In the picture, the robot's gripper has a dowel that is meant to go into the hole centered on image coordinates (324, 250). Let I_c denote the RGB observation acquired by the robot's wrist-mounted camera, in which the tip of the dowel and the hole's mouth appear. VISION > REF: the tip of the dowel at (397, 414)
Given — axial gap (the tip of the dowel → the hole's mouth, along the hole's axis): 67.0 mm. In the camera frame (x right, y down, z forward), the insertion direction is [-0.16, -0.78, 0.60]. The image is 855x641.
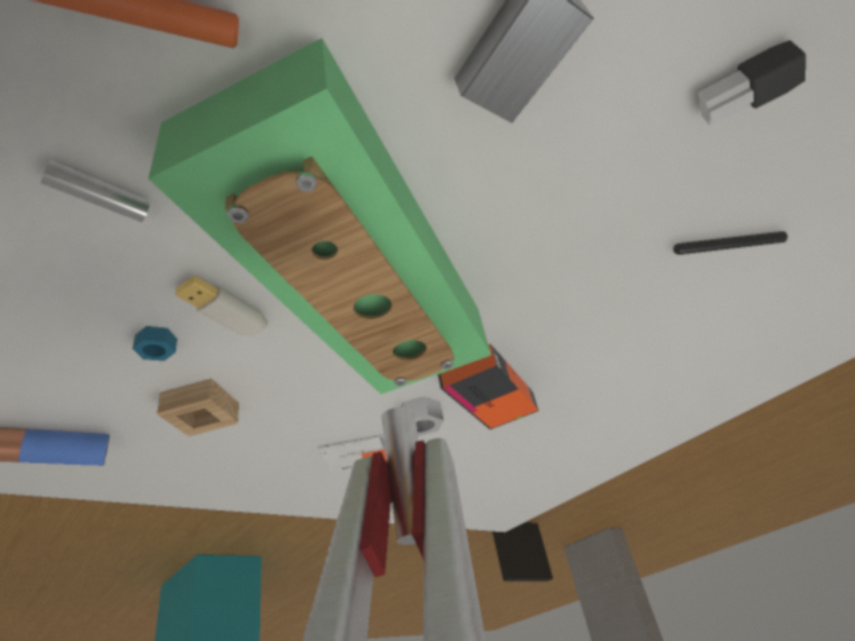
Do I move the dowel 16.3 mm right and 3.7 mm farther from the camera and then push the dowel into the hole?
Not yet. That move goes the wrong way. Shift the dowel 16.3 mm left and 3.7 mm farther from the camera. Then slide it straight in.
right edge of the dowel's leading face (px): (414, 412)
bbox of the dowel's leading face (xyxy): [381, 406, 414, 422]
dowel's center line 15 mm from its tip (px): (405, 469)
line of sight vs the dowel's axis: 63.6°
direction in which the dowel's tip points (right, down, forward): [-0.16, -0.80, 0.58]
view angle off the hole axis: 44.5°
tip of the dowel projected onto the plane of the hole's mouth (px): (372, 238)
